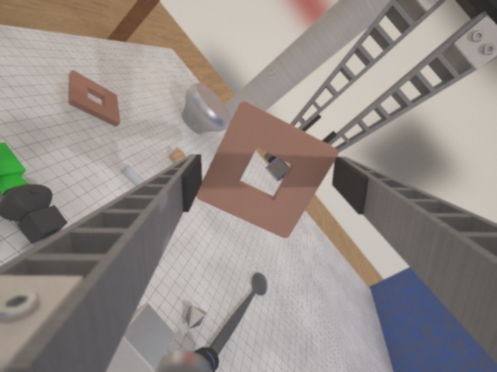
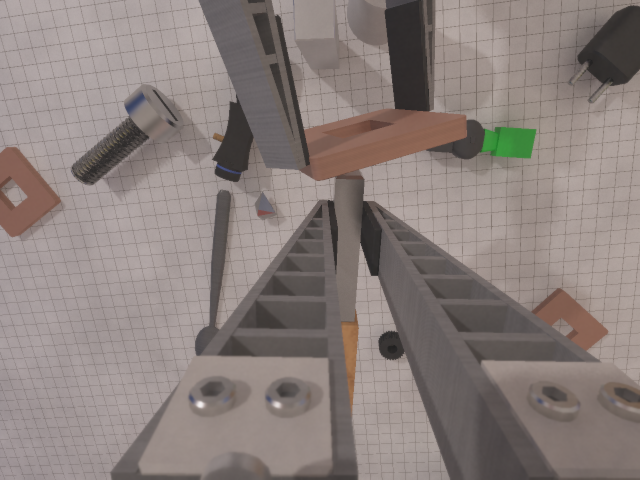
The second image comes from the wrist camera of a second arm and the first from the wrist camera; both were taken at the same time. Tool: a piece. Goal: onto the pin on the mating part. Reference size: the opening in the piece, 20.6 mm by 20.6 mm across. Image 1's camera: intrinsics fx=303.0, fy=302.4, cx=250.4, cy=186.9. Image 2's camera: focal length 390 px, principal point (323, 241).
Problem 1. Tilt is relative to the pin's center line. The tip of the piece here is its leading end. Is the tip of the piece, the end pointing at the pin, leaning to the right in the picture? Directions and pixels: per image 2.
Yes

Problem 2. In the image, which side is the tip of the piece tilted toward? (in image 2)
Right

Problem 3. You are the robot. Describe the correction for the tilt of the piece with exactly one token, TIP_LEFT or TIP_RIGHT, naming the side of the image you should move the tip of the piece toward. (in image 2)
TIP_LEFT

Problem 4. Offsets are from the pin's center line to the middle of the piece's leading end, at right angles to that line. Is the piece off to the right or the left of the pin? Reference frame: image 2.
It's off to the right.

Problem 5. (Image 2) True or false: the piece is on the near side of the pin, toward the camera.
False

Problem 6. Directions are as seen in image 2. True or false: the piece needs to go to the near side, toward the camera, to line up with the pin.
True

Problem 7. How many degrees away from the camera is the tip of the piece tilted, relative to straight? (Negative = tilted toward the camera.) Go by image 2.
3°

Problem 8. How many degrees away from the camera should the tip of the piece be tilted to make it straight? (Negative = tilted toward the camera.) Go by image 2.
-3°

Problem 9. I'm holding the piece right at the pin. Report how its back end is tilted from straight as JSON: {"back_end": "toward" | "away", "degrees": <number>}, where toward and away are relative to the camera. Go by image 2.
{"back_end": "toward", "degrees": 3}
